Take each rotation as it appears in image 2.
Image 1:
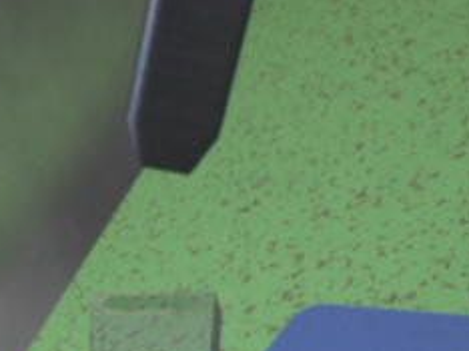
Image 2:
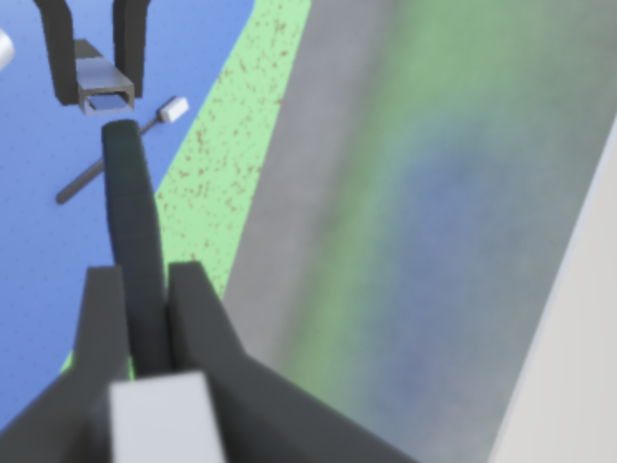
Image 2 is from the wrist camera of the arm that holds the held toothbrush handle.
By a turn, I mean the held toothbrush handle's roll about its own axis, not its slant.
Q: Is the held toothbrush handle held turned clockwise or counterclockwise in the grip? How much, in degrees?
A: counterclockwise, 5°
